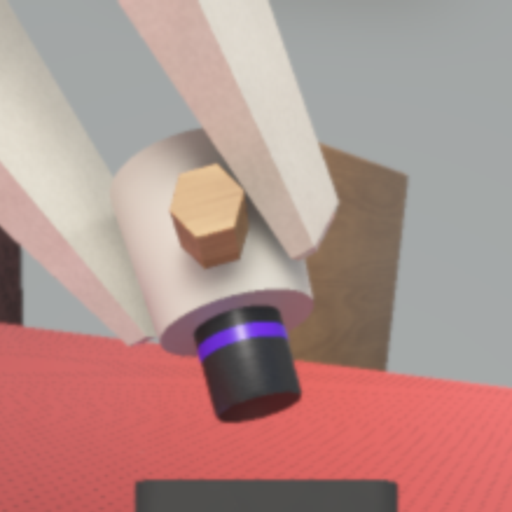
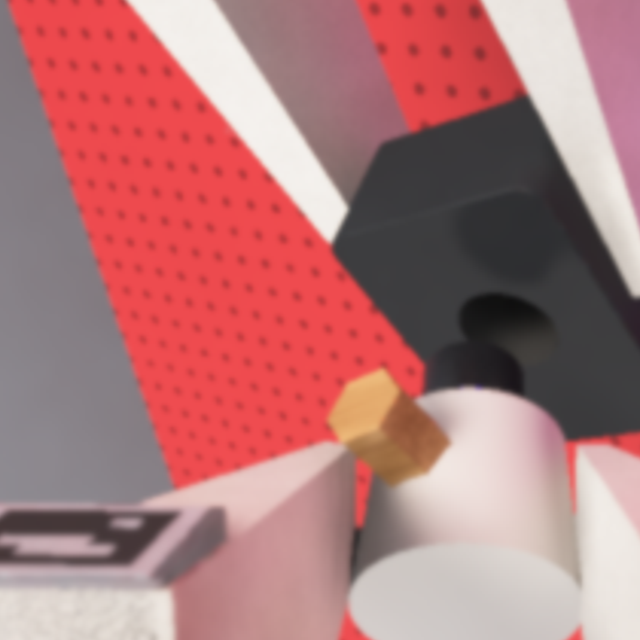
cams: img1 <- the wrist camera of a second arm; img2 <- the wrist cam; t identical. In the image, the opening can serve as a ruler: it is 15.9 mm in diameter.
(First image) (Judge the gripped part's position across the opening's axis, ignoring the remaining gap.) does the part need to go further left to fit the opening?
no

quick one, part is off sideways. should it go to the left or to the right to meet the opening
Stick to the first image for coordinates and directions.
to the right

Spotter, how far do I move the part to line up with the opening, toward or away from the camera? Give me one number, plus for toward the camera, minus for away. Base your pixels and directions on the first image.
-4.6 mm

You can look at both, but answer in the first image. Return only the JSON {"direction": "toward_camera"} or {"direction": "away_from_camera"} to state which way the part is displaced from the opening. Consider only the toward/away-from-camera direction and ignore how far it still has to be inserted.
{"direction": "toward_camera"}

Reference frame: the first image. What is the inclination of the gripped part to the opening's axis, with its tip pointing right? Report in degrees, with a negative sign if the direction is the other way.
15

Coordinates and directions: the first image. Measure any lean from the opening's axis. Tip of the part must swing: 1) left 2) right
1

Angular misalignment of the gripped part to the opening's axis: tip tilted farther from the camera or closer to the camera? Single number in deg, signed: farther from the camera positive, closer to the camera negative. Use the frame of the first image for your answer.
-6

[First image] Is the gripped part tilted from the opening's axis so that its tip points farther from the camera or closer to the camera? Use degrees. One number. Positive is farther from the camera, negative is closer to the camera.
-6
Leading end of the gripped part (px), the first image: [259, 408]
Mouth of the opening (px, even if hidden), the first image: [267, 492]
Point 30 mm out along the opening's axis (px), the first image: [267, 309]
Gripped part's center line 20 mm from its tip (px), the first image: [227, 289]
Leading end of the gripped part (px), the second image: [473, 374]
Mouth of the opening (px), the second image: [508, 330]
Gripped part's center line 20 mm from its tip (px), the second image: [470, 487]
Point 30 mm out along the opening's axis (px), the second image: [449, 490]
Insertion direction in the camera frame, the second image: [0.28, -0.80, 0.53]
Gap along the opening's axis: 13.1 mm
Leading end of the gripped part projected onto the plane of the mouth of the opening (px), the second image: [498, 307]
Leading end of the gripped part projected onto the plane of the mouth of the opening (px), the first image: [259, 490]

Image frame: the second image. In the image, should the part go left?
No

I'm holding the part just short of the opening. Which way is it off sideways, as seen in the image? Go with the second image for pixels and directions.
Left.

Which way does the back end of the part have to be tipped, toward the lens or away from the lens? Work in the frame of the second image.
Away from the lens

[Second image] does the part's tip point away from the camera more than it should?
yes
